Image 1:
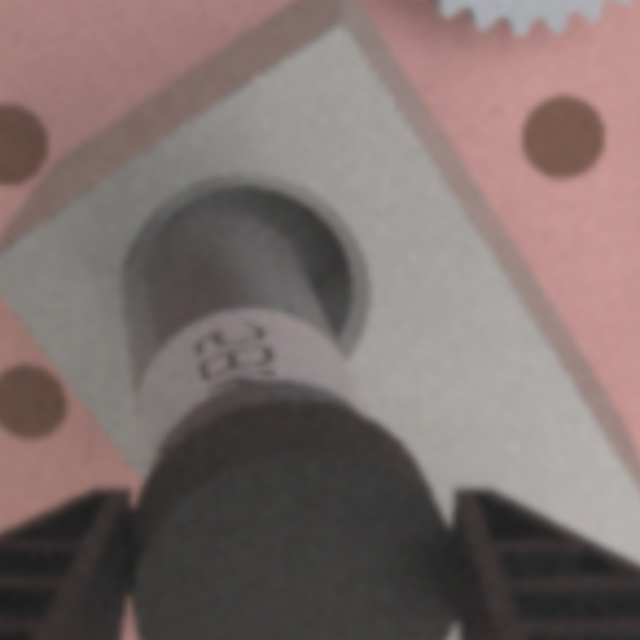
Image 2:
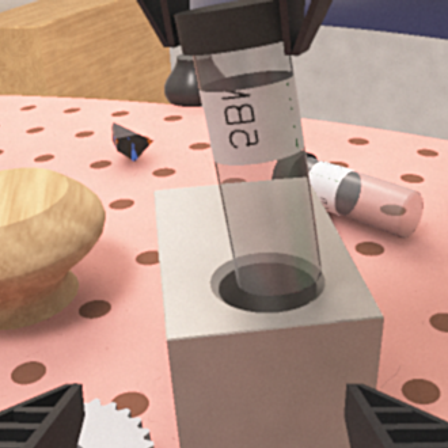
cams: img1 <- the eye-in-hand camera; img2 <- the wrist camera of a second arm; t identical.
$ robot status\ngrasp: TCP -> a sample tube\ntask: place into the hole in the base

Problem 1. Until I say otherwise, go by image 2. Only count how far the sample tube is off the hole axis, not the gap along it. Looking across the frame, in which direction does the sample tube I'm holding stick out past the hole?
To the right.
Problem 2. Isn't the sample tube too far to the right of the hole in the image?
Yes
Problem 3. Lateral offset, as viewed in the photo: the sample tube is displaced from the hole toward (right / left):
Right
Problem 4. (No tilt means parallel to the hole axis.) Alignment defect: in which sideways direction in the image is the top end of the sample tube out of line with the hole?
Left
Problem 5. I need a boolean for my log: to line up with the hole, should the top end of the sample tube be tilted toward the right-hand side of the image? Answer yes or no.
yes
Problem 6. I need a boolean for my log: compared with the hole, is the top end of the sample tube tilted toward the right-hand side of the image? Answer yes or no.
no
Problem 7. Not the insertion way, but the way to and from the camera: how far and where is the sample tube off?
2 mm too close to the camera
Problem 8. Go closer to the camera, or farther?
Farther.
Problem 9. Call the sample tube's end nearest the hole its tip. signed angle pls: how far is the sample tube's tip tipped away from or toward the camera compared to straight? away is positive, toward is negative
-5°
